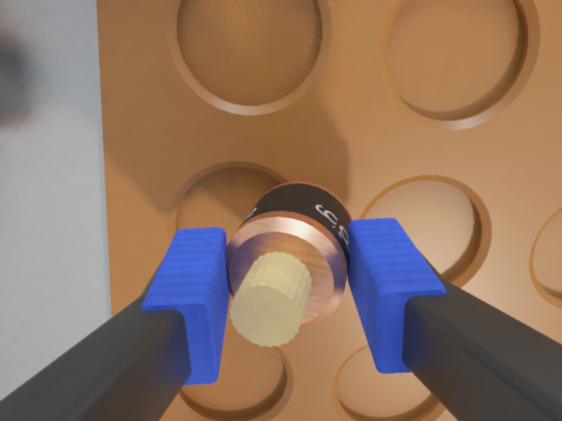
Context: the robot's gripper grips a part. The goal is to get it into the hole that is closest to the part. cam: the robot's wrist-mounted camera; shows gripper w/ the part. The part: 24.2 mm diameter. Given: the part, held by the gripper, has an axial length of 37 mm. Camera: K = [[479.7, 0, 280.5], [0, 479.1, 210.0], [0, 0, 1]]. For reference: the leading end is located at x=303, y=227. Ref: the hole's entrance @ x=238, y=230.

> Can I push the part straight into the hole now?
No. Swing the part's back end 14° right, pivoting on its leading end. Move the part 15.4 mm left. Then slide it straight in.
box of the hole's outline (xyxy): [175, 168, 302, 287]
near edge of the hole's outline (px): x=236, y=168
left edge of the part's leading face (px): x=261, y=223
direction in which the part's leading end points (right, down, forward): [0.22, -0.37, 0.90]
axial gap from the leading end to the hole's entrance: 3.9 mm
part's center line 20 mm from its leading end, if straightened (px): x=310, y=265
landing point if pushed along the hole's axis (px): x=302, y=221
